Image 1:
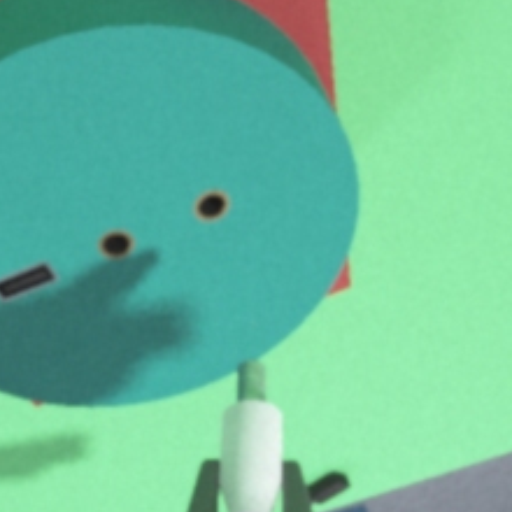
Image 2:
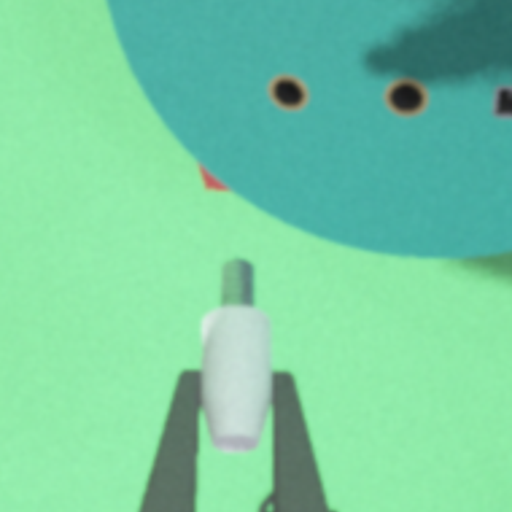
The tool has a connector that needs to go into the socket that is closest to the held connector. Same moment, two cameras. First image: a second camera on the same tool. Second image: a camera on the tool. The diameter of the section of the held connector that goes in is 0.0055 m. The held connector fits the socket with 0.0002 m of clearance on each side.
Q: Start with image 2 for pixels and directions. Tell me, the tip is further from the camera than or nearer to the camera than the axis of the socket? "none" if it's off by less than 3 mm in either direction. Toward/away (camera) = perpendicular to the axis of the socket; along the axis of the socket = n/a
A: none
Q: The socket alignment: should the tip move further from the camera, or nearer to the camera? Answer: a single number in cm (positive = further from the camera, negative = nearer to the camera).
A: 0.08
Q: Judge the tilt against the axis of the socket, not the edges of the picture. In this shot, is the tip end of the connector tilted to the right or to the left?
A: It's tilted to the left.
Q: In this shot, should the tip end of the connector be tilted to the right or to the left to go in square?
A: It should be tilted to the right.
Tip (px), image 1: (252, 365)
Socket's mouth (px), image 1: (211, 206)
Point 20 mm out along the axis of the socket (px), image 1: (238, 280)
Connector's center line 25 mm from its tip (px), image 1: (250, 488)
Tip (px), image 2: (237, 265)
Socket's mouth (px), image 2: (288, 93)
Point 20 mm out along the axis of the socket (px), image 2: (256, 173)
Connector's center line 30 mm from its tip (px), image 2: (235, 437)
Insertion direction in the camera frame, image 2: [0.31, -0.87, 0.39]
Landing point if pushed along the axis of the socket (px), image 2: (303, 95)
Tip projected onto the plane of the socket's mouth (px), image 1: (198, 209)
